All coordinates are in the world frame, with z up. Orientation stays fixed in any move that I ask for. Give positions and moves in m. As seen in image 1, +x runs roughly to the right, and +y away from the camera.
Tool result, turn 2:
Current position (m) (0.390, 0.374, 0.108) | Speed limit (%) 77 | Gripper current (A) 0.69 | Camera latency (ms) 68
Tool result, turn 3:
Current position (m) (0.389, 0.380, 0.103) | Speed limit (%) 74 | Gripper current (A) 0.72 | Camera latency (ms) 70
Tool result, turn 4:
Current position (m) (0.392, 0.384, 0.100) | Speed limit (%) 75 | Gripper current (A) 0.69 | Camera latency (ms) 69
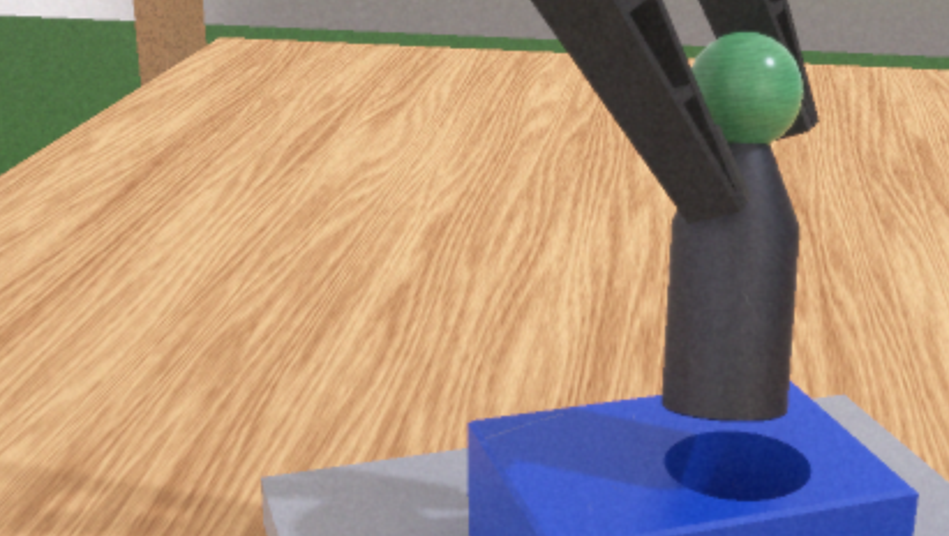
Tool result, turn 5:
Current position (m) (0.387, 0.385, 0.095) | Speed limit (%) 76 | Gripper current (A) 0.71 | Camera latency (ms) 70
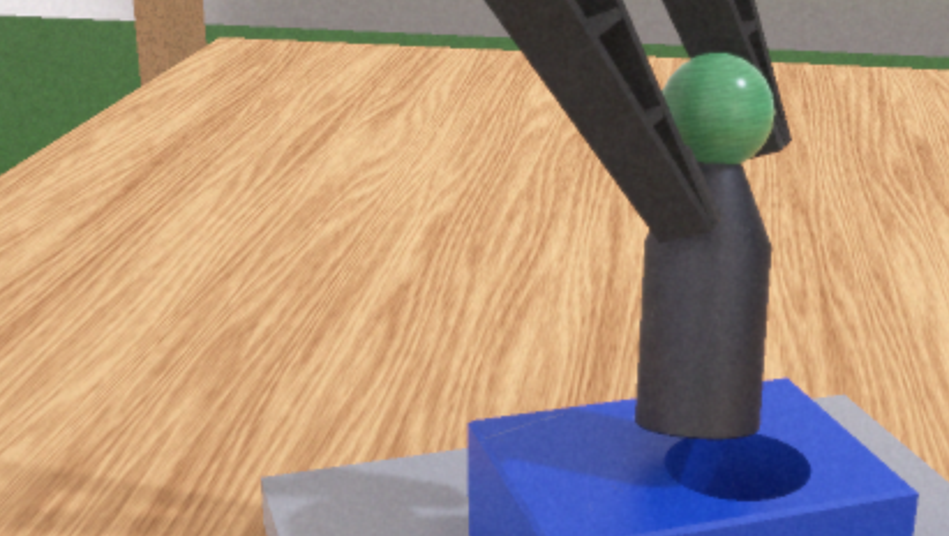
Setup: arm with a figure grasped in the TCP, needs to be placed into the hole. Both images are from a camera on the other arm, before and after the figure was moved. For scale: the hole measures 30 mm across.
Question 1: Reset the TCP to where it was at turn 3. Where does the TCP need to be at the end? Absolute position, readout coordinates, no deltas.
(0.389, 0.380, 0.103)

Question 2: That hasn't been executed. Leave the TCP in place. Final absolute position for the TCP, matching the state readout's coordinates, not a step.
(0.387, 0.385, 0.095)
